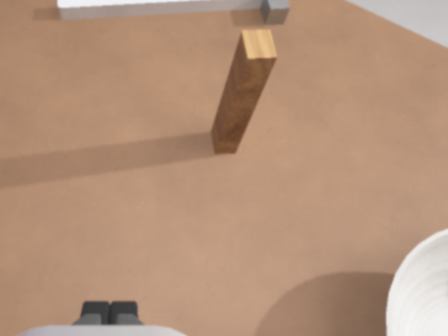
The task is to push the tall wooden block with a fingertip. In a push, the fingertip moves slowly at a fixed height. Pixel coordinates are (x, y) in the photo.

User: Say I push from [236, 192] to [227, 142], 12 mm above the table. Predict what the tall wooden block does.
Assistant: It slides along with almost no turn.
